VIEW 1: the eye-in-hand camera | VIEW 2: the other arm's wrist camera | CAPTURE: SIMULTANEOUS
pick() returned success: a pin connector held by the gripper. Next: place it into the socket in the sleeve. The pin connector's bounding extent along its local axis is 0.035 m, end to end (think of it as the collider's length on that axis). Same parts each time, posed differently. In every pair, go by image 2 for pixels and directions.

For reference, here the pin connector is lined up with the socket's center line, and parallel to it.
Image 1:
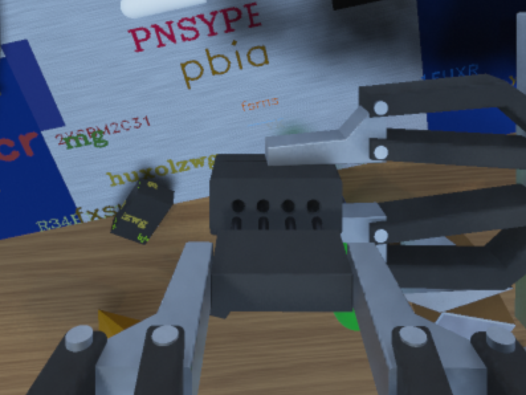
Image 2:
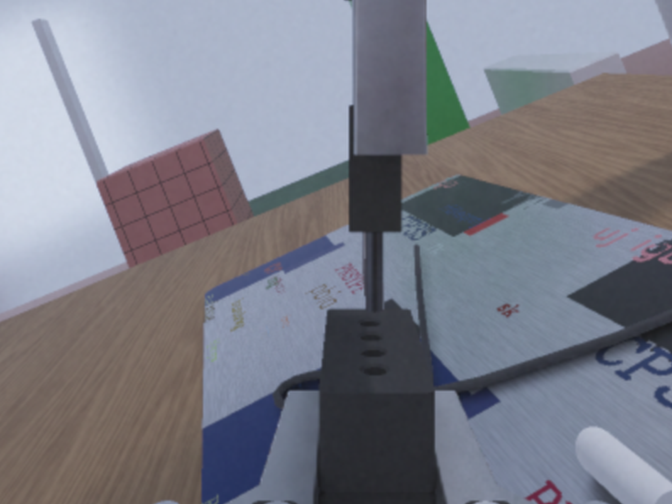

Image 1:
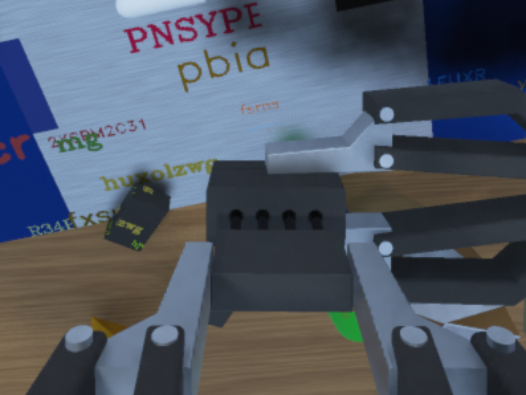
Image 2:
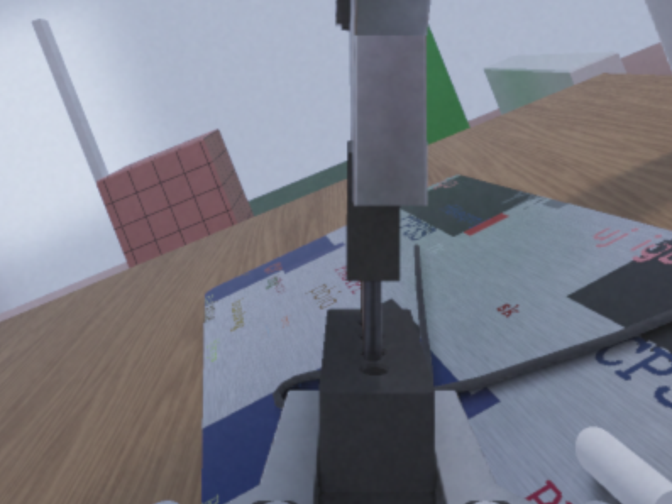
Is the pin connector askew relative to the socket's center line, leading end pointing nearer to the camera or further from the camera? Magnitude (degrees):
Further, 0.2°
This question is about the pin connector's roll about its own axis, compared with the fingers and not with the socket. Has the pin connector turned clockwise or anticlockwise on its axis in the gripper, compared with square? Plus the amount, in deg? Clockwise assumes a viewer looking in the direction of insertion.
Clockwise, 0.5°
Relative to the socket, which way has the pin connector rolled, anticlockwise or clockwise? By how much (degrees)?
0.0°
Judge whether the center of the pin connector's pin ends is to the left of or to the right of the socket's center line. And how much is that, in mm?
0 mm
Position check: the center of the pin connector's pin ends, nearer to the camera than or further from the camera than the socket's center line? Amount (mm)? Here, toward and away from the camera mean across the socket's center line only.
0 mm
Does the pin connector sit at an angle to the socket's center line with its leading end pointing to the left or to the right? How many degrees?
Left, 0.2°
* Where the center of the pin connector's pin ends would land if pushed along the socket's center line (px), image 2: [370, 343]

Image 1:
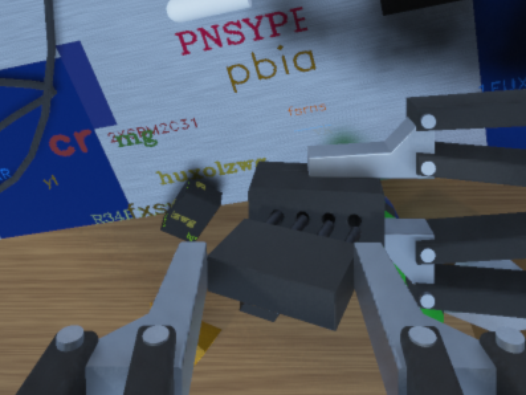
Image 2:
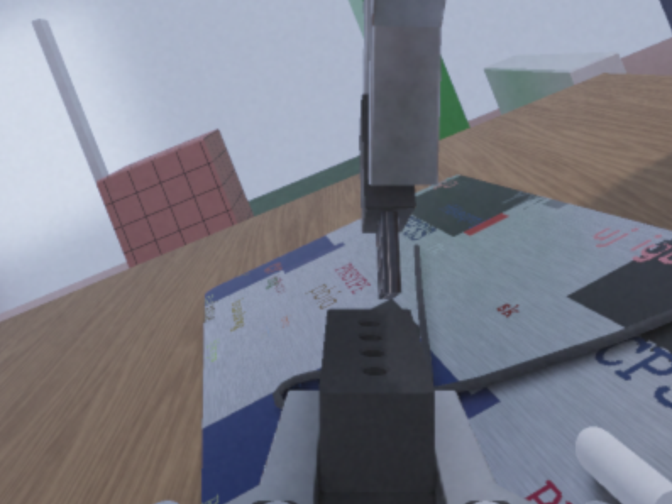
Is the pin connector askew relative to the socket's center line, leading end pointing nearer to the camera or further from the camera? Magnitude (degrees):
Nearer, 18.2°
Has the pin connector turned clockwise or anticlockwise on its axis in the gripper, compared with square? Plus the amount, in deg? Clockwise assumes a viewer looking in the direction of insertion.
Anticlockwise, 0.4°
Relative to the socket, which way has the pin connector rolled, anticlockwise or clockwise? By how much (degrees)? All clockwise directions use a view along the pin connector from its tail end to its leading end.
0.0°
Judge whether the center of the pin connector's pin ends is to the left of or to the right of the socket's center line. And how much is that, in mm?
Right, 3 mm
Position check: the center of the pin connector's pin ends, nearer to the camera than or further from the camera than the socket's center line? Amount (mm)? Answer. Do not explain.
0 mm
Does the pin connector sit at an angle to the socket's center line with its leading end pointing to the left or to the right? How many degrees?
Right, 2.1°
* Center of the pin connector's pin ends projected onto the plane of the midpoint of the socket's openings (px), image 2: [389, 344]

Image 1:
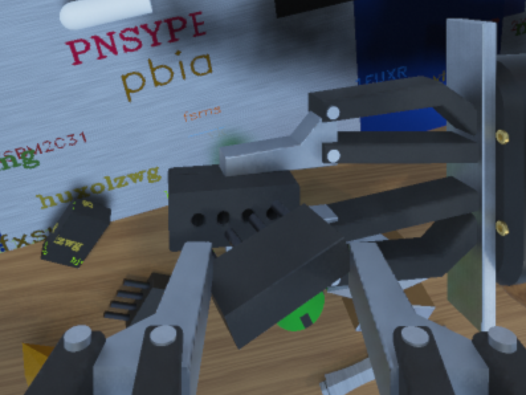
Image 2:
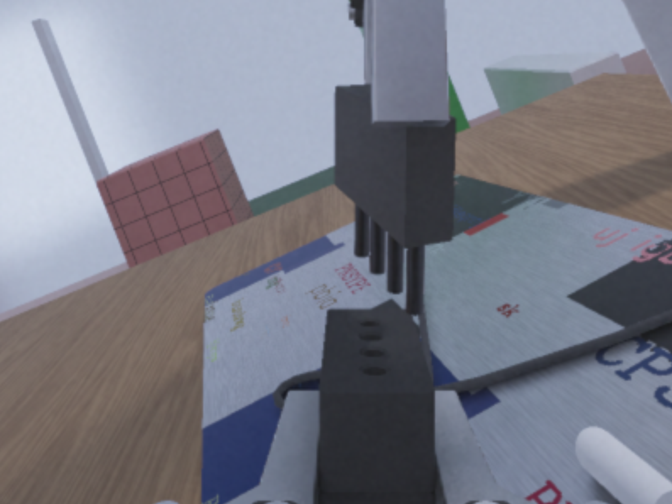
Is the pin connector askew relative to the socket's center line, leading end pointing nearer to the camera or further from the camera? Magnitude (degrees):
Further, 11.8°
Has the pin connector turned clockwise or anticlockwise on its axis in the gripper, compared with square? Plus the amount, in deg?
Anticlockwise, 21.5°
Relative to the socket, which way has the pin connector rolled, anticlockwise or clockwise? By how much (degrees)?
Anticlockwise, 21.3°
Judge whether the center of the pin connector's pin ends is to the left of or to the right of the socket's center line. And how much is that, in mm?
Right, 3 mm
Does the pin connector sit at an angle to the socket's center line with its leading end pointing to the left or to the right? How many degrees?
Left, 1.0°
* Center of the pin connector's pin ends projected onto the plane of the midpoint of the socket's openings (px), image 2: [386, 343]
